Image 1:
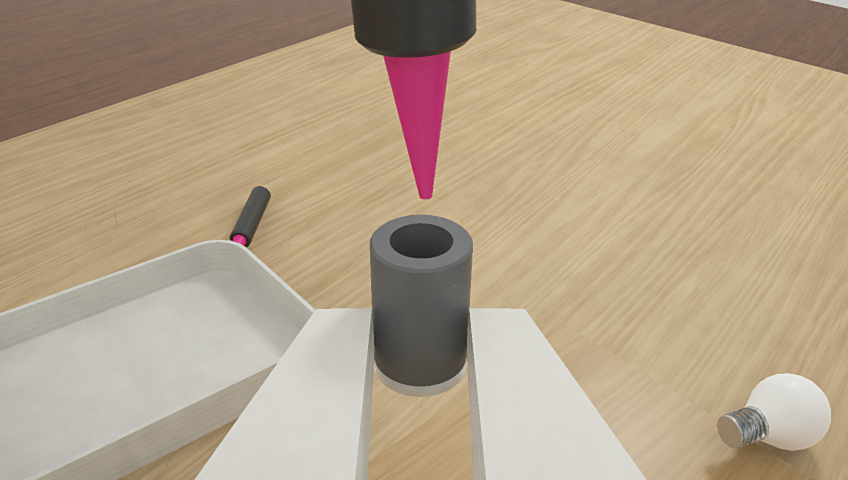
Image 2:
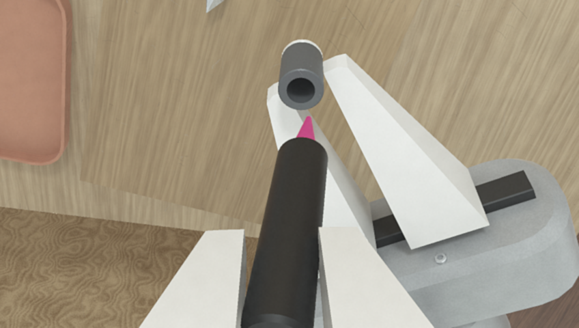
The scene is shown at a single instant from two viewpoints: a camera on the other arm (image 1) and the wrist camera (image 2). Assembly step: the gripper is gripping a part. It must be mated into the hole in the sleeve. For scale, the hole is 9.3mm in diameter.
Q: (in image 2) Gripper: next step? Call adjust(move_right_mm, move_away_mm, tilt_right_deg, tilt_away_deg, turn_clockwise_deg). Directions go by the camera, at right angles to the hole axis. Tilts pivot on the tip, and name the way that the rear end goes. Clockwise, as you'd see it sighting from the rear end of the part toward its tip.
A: adjust(-2.8, -4.2, 4, 0, 0)
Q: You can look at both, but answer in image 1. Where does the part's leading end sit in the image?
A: [425, 196]
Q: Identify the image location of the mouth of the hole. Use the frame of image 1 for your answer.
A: [421, 240]
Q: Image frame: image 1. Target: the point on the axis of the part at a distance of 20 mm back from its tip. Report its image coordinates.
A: [416, 47]
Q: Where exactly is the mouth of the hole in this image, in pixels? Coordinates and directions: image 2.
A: [300, 90]
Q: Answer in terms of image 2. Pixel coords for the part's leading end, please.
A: [308, 118]
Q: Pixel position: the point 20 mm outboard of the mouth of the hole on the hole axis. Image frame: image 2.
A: [299, 122]
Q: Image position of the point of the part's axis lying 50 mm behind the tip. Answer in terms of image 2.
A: [291, 227]
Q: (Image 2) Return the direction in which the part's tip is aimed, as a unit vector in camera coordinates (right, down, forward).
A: [0.11, -0.59, 0.80]
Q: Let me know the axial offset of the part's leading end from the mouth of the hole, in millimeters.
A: 10.2 mm
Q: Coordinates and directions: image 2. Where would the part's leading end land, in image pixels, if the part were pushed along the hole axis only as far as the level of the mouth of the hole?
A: [308, 102]
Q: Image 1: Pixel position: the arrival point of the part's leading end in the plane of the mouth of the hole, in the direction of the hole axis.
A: [425, 260]
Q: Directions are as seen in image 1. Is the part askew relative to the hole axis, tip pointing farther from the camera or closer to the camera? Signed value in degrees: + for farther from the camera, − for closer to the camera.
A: -2
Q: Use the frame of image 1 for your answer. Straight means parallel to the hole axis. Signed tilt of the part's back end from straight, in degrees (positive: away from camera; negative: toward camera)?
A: +2°
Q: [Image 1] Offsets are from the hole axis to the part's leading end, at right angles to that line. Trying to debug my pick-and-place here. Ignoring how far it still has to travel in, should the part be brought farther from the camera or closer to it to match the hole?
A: Farther
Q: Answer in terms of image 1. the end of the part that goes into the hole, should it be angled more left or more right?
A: left
